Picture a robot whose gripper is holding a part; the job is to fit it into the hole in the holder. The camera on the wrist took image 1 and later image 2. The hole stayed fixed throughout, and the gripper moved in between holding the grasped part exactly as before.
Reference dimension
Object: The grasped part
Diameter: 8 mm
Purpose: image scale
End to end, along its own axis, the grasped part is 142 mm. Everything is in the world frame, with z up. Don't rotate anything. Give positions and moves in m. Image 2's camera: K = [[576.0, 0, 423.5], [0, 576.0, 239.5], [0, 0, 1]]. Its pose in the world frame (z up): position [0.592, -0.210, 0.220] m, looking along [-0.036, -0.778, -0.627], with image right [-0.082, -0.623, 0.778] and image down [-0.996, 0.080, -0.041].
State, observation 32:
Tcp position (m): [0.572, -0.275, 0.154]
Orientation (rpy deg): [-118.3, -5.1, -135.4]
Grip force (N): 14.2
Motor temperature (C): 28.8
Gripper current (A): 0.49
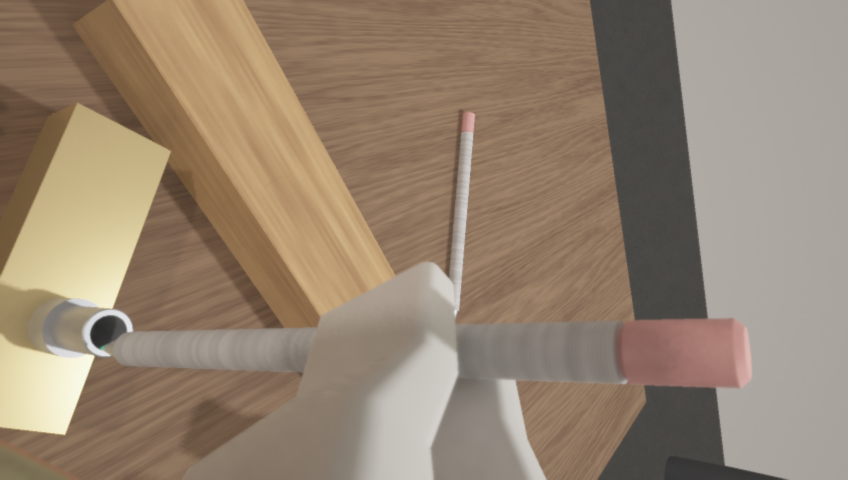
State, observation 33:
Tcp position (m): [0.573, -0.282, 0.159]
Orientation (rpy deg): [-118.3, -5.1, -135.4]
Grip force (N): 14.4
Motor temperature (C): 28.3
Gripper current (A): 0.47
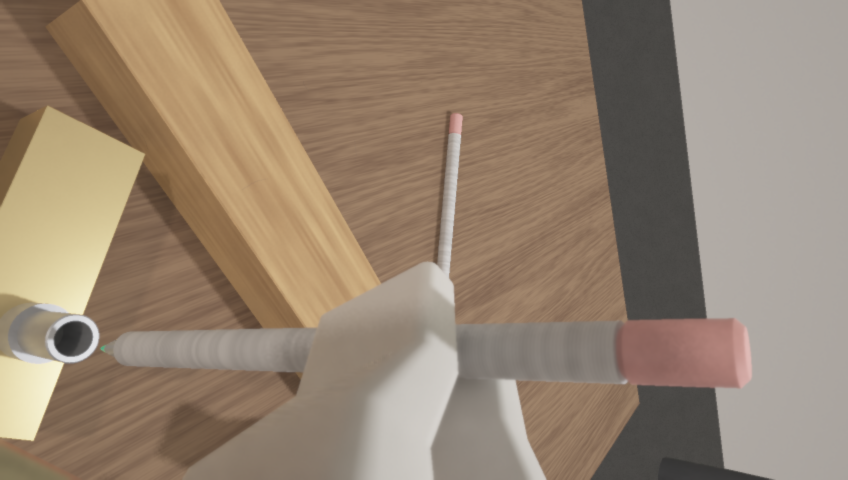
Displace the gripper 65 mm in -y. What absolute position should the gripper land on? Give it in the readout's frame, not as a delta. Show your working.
Now at [0.573, -0.282, 0.159]
Move by [0.000, -0.065, 0.000]
x: 0.573 + 0.000 = 0.573
y: -0.282 - 0.065 = -0.347
z: 0.159 + 0.000 = 0.159
Final answer: [0.573, -0.347, 0.159]
